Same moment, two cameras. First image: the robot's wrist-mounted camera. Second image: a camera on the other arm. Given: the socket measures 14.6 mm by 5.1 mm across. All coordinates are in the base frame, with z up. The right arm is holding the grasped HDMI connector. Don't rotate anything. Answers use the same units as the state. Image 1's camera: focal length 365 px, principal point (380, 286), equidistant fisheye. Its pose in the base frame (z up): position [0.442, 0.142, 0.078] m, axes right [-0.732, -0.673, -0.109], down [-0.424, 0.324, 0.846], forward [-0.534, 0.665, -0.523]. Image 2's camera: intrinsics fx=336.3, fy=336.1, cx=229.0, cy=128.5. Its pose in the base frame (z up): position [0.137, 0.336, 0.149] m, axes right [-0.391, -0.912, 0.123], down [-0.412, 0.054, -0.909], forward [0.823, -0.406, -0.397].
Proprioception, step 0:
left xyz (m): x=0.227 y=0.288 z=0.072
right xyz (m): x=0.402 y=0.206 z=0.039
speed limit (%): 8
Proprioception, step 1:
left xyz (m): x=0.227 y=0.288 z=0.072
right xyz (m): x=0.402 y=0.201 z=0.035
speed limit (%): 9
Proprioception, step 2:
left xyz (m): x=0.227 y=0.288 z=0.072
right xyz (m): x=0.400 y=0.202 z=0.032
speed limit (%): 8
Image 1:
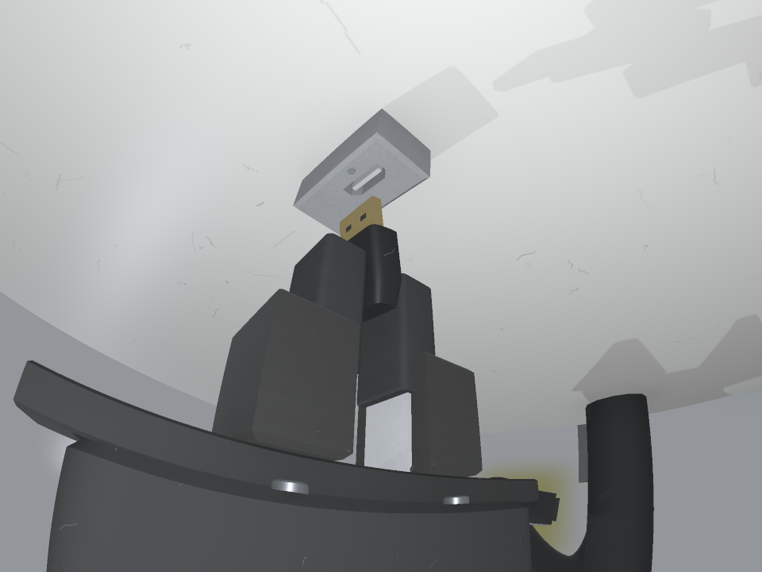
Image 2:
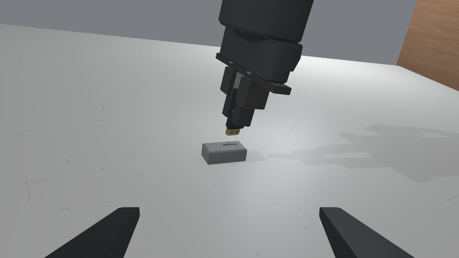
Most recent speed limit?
8%
